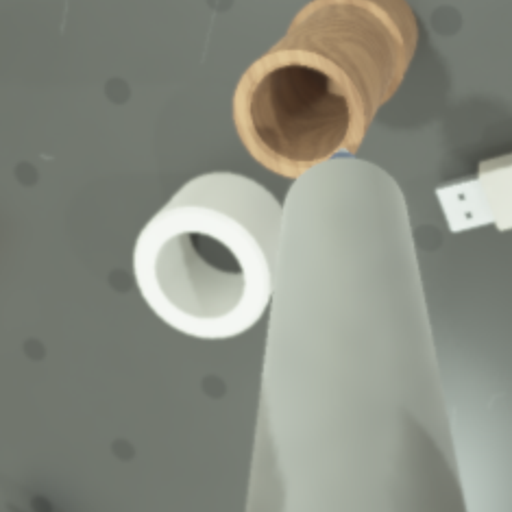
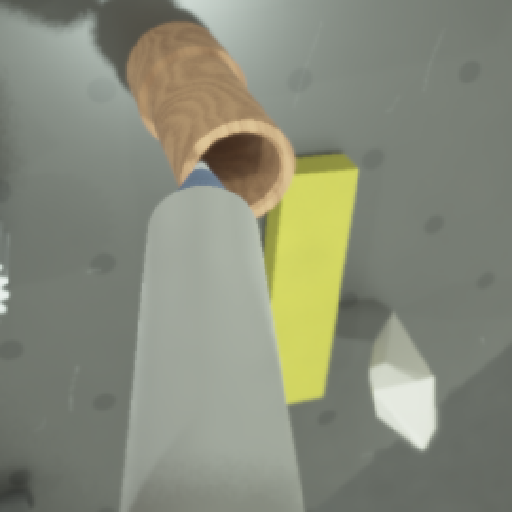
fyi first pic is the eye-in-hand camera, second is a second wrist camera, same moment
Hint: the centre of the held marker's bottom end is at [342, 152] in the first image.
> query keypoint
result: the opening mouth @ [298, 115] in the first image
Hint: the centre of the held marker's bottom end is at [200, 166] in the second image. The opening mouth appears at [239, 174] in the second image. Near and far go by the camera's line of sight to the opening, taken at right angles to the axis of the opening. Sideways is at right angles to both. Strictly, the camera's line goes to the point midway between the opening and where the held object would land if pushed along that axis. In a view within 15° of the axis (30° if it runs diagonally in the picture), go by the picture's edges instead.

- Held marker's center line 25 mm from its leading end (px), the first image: [345, 224]
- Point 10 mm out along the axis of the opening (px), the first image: [282, 136]
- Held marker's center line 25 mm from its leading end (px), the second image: [203, 243]
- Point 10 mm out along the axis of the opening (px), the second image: [254, 200]
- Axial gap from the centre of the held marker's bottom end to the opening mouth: 0.32 cm
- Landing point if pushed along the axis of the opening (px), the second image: [196, 158]
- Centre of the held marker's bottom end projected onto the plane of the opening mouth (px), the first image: [346, 145]

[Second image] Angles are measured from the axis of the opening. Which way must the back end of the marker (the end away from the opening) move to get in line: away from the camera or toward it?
Away from the camera

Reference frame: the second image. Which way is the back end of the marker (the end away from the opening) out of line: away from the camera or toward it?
Toward it

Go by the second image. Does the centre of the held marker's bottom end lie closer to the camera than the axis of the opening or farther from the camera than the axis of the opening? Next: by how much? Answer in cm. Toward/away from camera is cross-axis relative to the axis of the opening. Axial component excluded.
0.85 cm closer

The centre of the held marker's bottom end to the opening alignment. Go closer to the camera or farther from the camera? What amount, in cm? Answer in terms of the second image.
0.85 cm farther

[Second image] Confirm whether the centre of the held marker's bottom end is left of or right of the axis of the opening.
Left

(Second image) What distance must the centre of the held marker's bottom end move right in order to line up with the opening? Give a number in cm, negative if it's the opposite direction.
0.60

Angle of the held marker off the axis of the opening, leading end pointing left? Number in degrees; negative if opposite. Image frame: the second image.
-12.0

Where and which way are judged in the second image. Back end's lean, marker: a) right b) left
b

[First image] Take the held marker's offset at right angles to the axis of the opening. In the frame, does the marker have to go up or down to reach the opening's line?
It has to go up in the frame.

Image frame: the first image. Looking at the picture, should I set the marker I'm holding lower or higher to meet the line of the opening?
higher

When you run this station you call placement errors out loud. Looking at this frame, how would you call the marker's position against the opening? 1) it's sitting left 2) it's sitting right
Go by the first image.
2

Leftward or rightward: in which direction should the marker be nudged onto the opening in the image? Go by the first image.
Leftward
